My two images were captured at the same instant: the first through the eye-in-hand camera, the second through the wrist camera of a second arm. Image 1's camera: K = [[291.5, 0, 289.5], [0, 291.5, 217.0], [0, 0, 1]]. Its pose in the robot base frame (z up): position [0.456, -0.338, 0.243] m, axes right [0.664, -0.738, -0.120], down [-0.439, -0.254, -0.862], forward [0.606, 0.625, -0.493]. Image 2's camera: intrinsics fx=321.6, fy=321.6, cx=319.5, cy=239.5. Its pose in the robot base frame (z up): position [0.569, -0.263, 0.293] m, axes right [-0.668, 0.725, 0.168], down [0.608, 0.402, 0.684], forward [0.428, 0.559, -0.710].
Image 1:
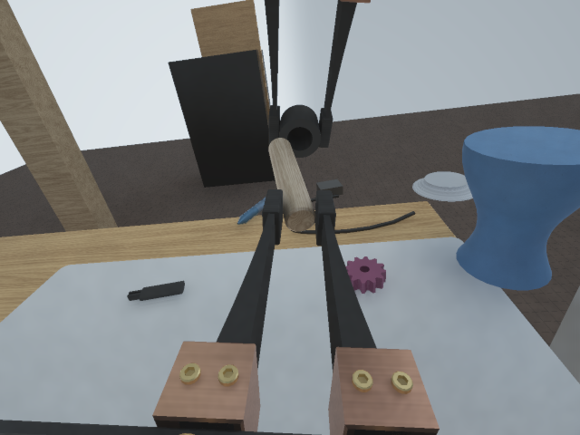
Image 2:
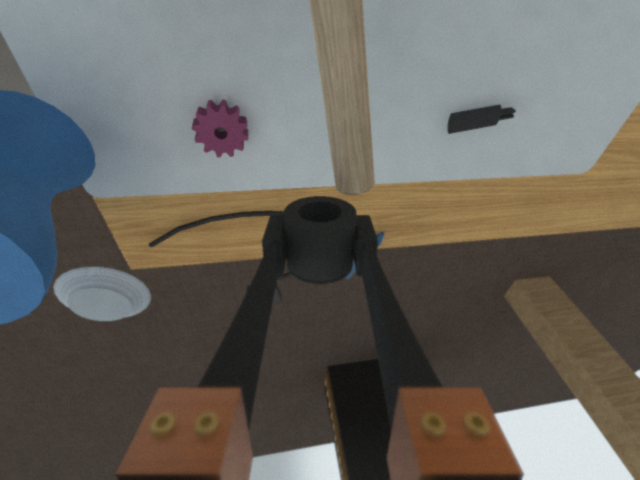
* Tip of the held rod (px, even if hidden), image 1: (279, 147)
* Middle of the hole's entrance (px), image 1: (299, 139)
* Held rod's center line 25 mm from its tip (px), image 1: (284, 164)
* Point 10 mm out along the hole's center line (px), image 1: (300, 145)
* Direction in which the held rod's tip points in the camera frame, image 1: [-0.16, -0.63, 0.76]
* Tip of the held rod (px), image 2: (355, 187)
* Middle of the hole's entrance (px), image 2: (320, 211)
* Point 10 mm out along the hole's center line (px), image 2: (320, 190)
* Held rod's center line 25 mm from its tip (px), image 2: (349, 128)
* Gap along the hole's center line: 10.4 mm
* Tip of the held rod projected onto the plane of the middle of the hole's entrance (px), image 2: (353, 208)
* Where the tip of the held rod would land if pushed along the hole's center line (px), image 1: (280, 141)
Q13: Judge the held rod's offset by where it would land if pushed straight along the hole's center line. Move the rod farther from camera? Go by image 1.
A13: No
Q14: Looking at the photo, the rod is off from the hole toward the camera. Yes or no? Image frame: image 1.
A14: No
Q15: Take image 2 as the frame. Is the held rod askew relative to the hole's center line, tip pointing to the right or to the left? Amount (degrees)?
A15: Right, 9 degrees
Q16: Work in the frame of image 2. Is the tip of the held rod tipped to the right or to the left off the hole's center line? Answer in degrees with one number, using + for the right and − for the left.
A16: 9
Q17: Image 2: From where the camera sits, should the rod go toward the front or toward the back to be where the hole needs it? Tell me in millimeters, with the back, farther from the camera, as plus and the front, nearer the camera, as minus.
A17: -3.5 mm
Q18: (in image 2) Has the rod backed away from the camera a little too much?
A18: Yes
